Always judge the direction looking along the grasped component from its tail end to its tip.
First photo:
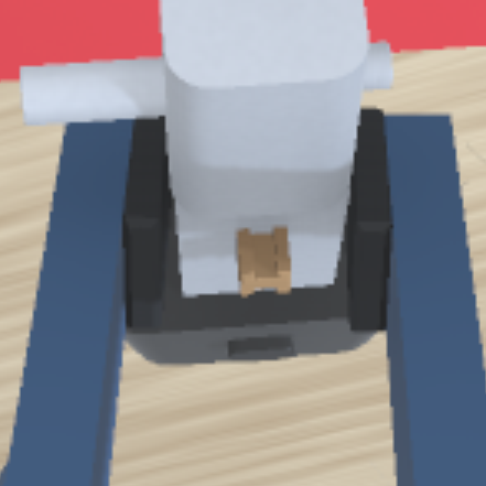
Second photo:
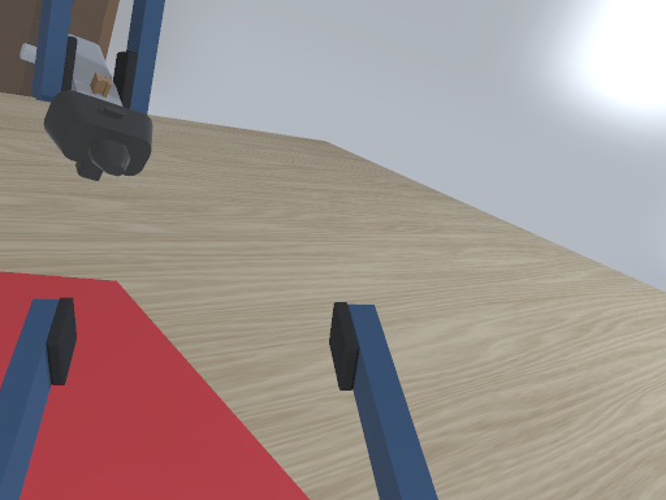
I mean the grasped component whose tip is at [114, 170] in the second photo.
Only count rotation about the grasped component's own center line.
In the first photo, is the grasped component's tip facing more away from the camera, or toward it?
away

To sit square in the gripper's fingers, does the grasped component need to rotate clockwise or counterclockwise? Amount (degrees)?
clockwise, 6.2°

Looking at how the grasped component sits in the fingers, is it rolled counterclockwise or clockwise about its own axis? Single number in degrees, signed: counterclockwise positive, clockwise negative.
6.2

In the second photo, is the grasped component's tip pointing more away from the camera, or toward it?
toward
